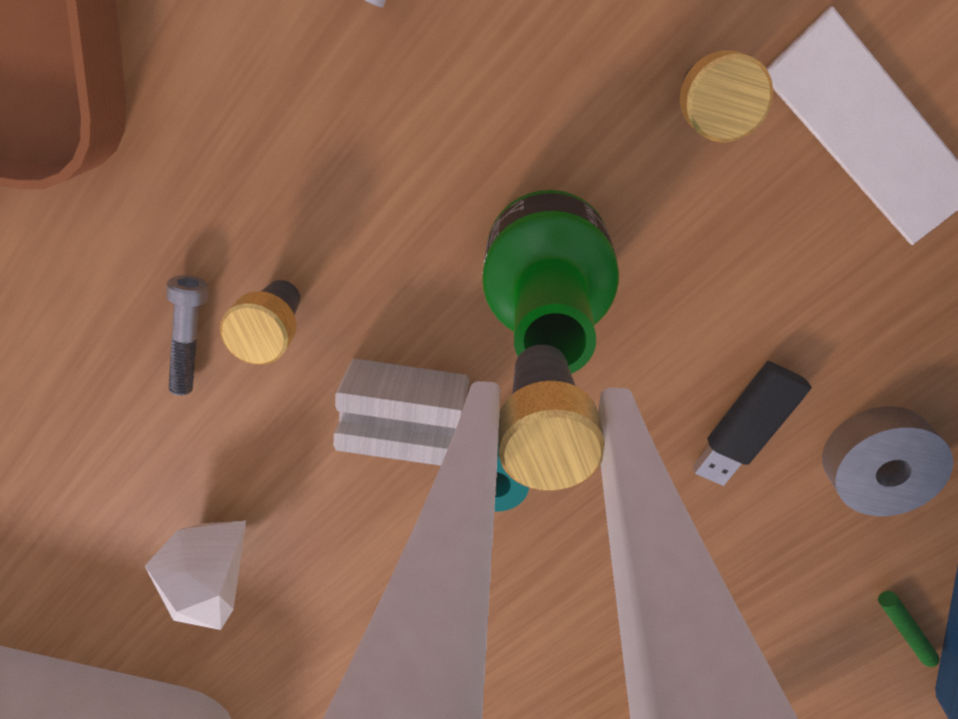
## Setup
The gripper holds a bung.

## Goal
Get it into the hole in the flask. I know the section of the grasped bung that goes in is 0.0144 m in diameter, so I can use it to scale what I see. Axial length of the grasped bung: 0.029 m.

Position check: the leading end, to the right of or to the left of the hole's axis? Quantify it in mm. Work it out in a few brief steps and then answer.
Leading end at (540, 366), hole at (554, 341)
Gap along the axis ≈ 10.1 mm
Pushed straight in, it lands at (539, 345)
Its miss has a component of 15.2 px to the left
Scale that way ≈ 4.28 px/mm
Offset = 15.2 / 4.28 = 3.6 mm
Final answer: 3.6 mm left
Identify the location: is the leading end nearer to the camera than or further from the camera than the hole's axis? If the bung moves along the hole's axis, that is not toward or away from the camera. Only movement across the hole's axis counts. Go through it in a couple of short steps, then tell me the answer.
Leading end at (540, 366), hole at (554, 341)
Gap along the axis ≈ 10.1 mm
Pushed straight in, it lands at (539, 345)
Its miss has a component of 3.4 px further from the camera
Scale that way ≈ 3.79 px/mm
Offset = 3.4 / 3.79 = 0.9 mm
Final answer: further
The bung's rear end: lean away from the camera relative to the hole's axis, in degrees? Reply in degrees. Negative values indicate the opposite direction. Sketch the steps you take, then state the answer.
Leading end at (540, 366)
20 mm back along its center line: (548, 423)
If it were straight, that would be at (542, 415)
The difference has a component of 8.3 px further from the camera
At about 4.23 px/mm, that's 8.3 / 4.23 = 2.0 mm
Its rear end leans asin(2.0 / 20) = 6° that way, so its leading end points nearer to the camera
Final answer: +6
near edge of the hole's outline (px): (553, 313)
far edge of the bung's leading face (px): (541, 387)
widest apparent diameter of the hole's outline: 63 px
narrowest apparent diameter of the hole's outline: 55 px
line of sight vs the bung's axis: 35 degrees
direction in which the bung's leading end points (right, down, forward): [0.00, -0.55, 0.83]
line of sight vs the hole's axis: 27 degrees
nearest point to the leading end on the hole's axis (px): (556, 362)
